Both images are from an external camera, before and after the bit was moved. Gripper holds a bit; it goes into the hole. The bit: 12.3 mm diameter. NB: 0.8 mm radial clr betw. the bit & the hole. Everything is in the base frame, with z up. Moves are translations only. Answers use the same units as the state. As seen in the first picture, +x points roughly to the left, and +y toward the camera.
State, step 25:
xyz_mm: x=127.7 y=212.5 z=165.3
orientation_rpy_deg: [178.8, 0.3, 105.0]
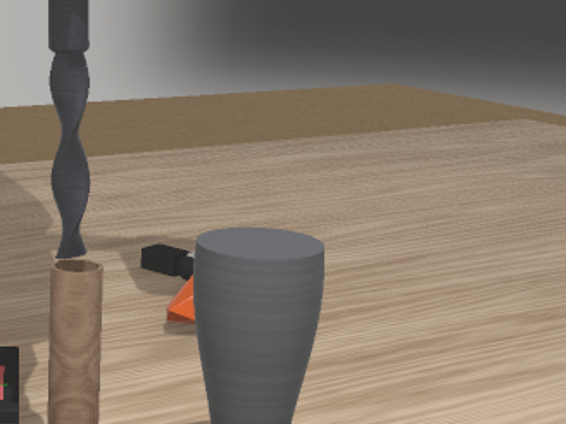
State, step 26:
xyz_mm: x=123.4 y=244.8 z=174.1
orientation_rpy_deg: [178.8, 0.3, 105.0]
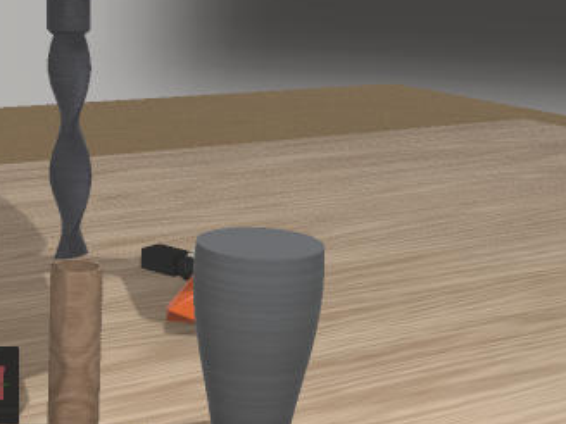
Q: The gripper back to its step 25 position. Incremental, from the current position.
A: x=4.3 y=-32.3 z=-8.8
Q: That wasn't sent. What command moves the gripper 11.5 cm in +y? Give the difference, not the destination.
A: x=0.0 y=115.0 z=0.0
